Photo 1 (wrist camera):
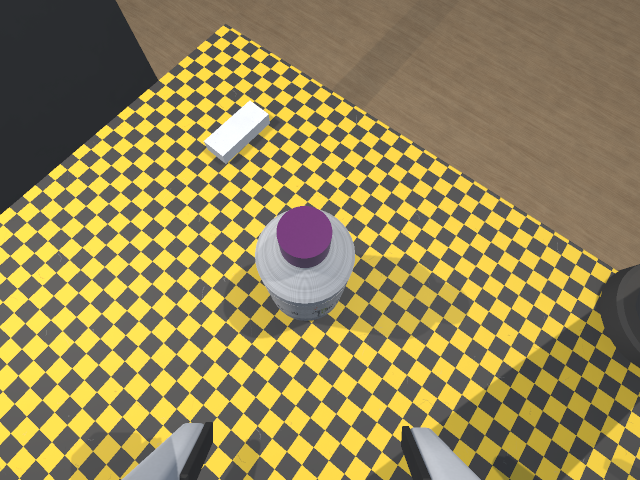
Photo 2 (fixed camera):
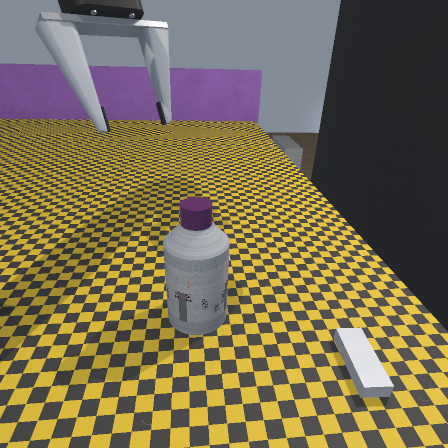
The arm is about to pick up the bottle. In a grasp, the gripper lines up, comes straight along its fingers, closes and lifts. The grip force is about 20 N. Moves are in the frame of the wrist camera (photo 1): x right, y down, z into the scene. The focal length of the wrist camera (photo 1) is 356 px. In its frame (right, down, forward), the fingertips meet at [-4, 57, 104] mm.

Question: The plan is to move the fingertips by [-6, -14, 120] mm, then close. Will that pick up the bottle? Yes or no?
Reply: No
